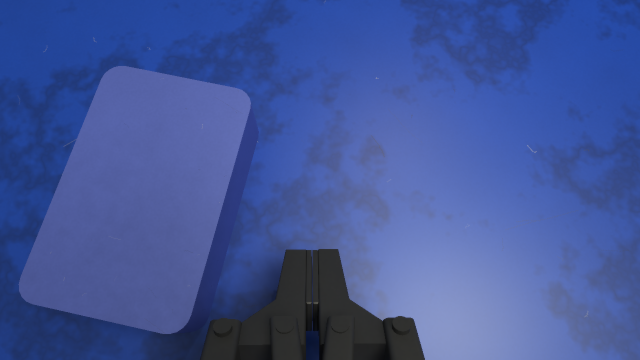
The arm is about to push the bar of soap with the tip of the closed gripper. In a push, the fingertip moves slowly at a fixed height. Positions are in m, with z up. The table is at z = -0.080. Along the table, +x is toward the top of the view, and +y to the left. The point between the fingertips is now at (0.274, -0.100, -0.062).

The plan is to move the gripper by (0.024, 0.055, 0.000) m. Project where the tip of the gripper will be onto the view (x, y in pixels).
(141, 188)

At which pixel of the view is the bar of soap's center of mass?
(155, 197)

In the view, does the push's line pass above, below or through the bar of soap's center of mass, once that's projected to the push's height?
Through it

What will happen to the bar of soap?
It slides along with almost no turn.
